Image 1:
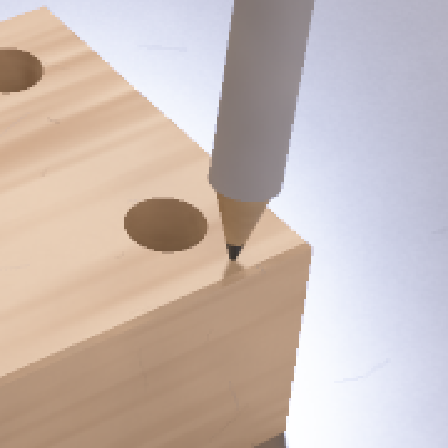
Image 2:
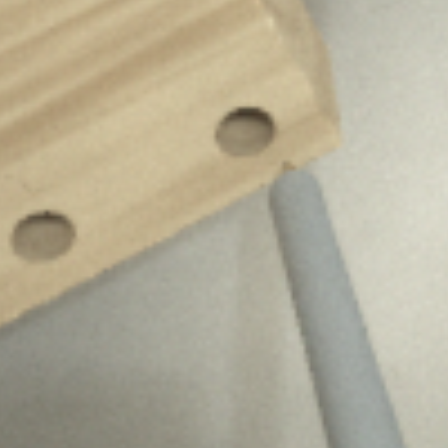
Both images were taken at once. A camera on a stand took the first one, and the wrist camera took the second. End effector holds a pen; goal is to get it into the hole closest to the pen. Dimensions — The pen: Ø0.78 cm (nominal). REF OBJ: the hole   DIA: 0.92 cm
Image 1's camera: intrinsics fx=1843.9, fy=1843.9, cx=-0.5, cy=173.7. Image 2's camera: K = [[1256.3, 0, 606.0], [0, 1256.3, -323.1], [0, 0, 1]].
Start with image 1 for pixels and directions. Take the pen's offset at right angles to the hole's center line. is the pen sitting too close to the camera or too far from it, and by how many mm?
too close to the camera, 4.8 mm

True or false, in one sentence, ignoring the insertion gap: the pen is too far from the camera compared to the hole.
False, it is not too far from the camera.

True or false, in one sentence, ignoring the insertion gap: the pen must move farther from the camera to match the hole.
True, it must move farther from the camera.

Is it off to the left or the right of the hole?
right

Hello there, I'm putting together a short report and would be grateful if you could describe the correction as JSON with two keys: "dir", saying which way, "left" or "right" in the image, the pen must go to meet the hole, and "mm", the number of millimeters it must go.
{"dir": "left", "mm": 7.6}

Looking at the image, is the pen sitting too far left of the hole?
No

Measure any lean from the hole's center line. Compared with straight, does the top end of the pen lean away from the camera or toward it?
away

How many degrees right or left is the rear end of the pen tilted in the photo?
2° right.

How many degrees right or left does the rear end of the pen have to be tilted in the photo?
2° left.

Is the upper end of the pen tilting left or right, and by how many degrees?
Right, 2 degrees
